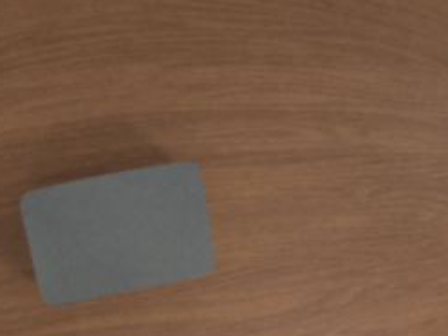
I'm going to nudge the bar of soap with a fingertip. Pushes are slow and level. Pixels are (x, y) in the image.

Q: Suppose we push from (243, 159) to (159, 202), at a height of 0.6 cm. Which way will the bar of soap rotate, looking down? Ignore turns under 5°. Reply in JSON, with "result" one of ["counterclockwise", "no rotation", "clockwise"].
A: {"result": "no rotation"}
